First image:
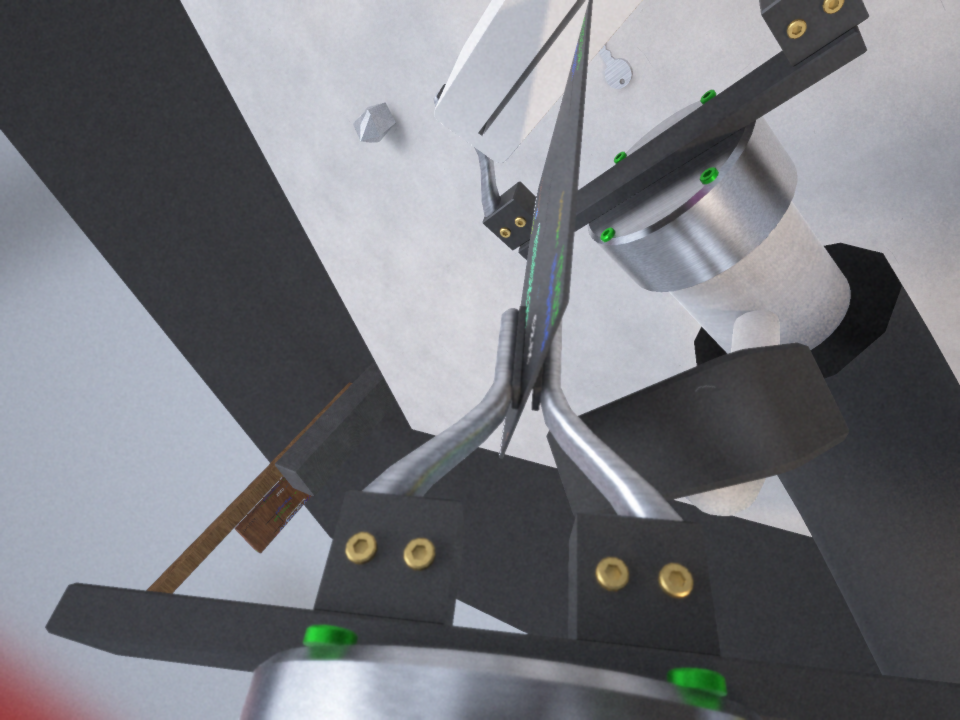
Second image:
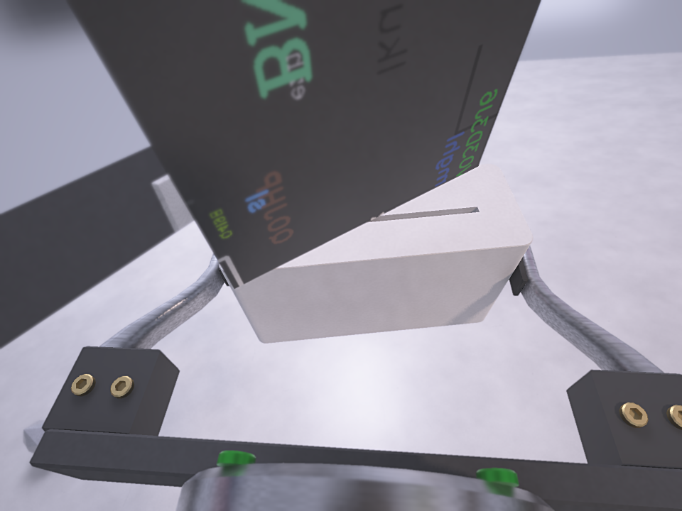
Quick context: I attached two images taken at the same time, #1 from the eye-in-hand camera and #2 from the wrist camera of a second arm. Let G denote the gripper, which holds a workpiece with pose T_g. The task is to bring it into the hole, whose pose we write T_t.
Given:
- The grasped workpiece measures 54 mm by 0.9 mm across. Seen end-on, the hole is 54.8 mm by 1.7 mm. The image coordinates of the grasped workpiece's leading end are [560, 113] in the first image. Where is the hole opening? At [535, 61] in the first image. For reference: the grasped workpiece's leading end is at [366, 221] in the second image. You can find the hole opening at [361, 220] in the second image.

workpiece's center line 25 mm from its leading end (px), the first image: [552, 174]
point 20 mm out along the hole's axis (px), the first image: [523, 101]
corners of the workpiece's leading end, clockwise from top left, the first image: [587, 5], [591, 6], [540, 191], [537, 191]
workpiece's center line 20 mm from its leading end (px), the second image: [370, 137]
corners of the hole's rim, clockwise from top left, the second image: [246, 227], [474, 206], [476, 212], [246, 233]
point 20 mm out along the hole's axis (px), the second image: [362, 151]
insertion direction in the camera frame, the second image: [0.04, 0.58, 0.82]
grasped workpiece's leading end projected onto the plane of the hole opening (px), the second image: [365, 258]
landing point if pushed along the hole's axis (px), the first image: [565, 88]
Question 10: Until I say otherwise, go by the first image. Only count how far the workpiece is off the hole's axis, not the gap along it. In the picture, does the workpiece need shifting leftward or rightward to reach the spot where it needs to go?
It needs shifting leftward.
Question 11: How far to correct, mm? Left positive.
9.5 mm
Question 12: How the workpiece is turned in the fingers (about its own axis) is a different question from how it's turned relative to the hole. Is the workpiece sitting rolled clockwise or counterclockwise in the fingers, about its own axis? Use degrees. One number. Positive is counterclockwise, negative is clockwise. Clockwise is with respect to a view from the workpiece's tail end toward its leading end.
-9.4
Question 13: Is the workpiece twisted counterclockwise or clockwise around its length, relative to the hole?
counterclockwise
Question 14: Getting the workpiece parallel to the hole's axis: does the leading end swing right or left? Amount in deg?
2.9° right
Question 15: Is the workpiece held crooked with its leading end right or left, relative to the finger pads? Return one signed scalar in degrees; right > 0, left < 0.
2.5
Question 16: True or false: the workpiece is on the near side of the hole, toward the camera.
False
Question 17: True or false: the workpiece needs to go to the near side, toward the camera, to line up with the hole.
True
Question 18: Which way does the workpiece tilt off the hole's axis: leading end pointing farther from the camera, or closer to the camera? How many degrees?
1.1° closer
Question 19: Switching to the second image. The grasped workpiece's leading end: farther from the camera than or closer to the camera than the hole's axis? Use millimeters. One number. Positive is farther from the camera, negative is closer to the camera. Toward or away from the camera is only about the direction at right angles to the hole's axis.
-10.7
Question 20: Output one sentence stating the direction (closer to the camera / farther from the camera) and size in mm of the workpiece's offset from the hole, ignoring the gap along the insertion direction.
The workpiece is 10.7 mm closer to the camera.
